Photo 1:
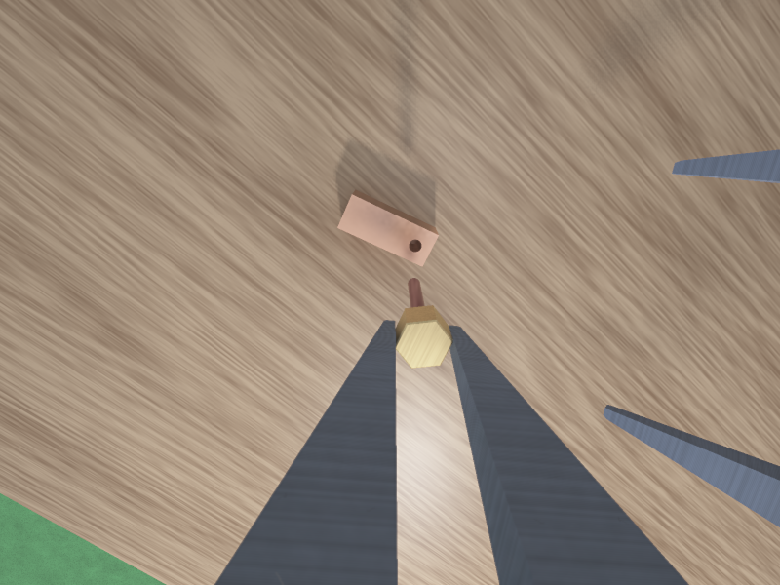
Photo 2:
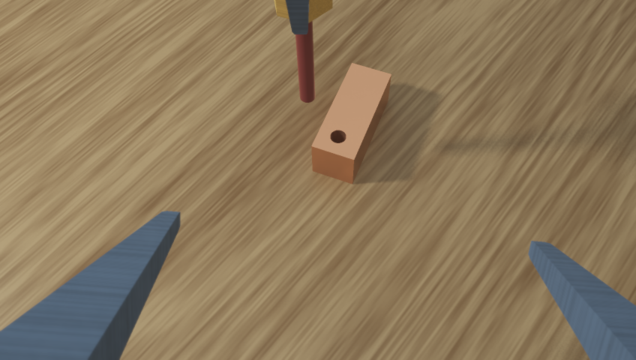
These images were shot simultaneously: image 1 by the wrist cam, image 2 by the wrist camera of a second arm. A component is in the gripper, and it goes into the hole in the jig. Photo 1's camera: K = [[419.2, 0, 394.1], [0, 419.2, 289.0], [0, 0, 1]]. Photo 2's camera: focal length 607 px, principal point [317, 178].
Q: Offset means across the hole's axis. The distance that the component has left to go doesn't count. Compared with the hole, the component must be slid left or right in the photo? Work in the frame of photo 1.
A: Right
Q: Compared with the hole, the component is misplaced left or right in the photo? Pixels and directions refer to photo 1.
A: Left
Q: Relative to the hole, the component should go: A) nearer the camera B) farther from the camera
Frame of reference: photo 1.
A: A
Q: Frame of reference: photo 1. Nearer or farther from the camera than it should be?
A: farther
